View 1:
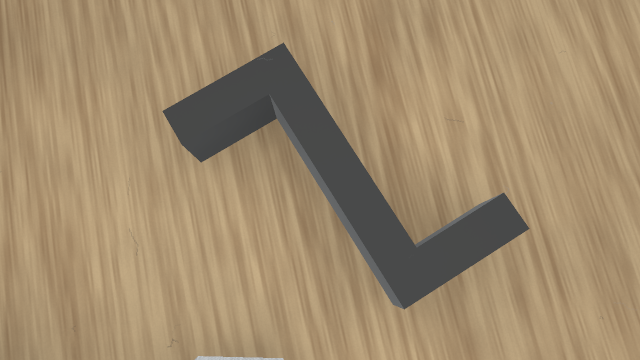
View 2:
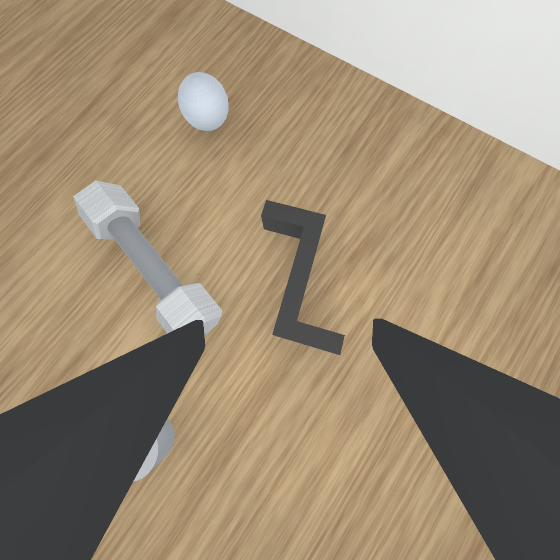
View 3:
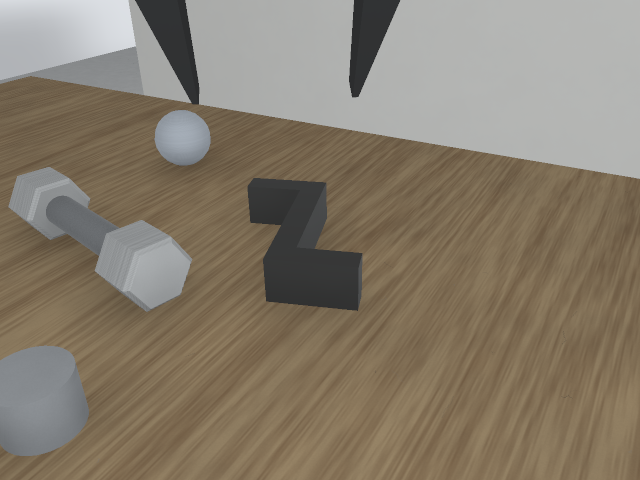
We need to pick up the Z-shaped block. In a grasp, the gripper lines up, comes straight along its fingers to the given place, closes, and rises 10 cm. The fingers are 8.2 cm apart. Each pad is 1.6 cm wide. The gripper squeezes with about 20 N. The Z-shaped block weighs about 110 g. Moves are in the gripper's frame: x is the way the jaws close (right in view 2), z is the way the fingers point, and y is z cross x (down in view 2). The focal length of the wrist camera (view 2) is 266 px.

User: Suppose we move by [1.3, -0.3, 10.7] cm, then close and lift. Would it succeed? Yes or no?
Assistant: No
